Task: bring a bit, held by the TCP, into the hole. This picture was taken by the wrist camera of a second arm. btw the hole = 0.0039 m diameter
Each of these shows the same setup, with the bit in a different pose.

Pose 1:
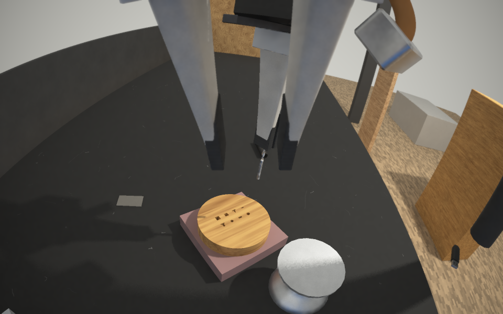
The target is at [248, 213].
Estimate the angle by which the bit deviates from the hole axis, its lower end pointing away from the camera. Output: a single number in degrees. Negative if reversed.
-3
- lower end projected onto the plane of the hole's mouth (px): [250, 215]

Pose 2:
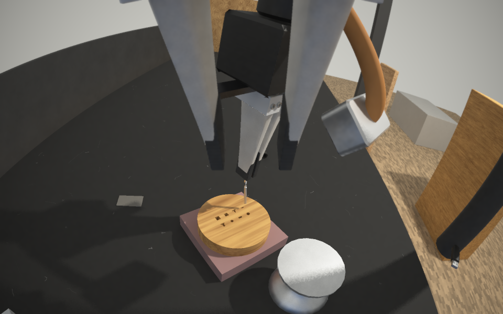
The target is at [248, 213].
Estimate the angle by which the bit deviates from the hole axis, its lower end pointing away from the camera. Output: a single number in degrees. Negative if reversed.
-8
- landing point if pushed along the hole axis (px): [244, 208]

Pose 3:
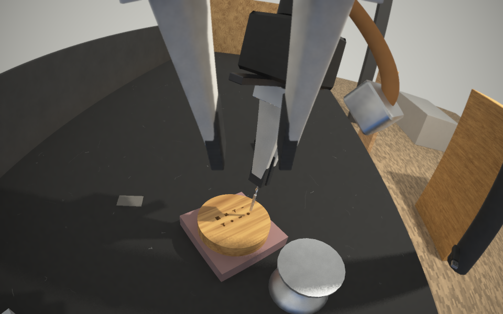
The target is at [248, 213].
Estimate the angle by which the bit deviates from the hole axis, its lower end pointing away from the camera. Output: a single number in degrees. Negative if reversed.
-7
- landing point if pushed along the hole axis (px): [249, 215]

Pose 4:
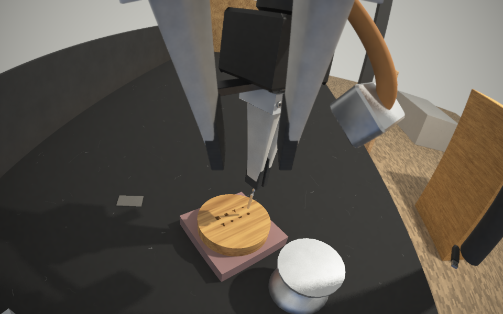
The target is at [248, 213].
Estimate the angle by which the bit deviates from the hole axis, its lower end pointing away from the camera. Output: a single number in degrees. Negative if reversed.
+4
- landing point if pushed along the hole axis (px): [246, 214]

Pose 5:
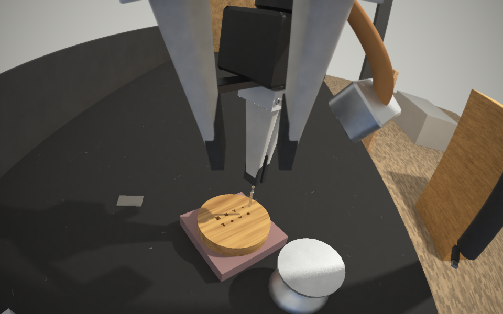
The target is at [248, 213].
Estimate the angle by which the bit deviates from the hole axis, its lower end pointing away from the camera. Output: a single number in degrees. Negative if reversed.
0
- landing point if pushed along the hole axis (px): [248, 213]

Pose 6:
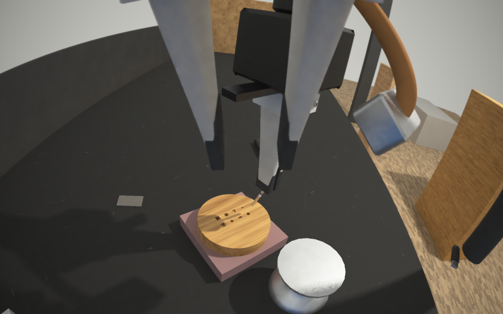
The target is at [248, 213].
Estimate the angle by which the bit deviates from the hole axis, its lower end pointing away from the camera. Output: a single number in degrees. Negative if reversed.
+13
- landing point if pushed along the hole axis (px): [250, 213]
